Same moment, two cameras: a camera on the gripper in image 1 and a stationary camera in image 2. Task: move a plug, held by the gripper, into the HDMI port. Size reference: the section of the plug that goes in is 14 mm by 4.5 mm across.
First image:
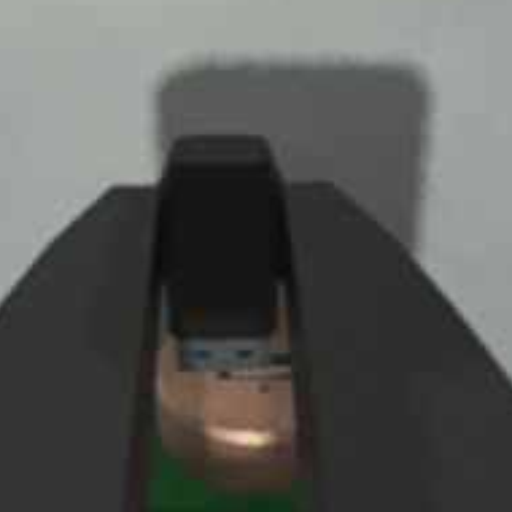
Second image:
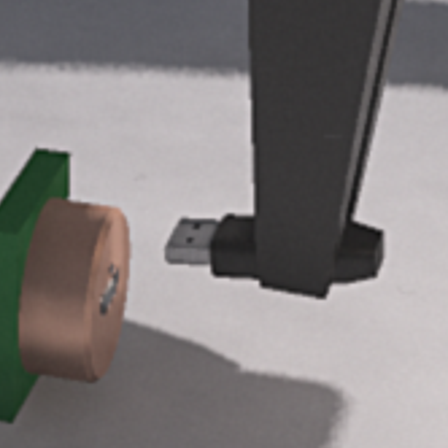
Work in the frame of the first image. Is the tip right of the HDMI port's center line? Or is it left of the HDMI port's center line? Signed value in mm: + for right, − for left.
-6.4
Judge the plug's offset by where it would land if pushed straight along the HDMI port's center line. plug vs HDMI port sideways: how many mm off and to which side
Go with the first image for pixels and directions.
6.4 mm, left
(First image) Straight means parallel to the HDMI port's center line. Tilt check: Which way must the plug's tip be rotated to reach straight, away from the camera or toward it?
The tip must be rotated 6° toward the camera.
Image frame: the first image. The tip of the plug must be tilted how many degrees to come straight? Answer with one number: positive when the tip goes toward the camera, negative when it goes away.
+6°
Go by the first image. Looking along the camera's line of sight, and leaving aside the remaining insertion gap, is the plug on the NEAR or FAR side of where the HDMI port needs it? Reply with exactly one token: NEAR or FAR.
NEAR
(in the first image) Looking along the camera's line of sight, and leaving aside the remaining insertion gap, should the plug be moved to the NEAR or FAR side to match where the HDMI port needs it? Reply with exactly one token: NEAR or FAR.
FAR
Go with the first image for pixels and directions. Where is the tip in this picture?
(223, 361)
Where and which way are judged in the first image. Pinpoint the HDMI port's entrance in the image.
(263, 366)
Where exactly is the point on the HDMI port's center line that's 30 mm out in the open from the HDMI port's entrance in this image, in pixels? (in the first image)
(266, 219)
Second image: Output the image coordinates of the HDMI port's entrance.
(109, 292)
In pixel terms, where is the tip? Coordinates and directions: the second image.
(172, 242)
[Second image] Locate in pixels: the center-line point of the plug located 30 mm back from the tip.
(327, 251)
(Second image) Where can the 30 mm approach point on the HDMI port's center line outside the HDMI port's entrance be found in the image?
(263, 316)
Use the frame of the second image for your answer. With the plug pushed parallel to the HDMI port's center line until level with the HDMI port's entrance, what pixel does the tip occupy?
(119, 235)
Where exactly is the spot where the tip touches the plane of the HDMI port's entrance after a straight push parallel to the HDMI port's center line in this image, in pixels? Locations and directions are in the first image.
(223, 408)
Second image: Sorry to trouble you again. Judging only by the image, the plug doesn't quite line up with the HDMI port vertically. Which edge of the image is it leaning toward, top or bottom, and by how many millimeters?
Top, 11.4 mm
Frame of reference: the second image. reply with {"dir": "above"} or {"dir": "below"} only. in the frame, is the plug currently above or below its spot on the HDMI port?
{"dir": "above"}
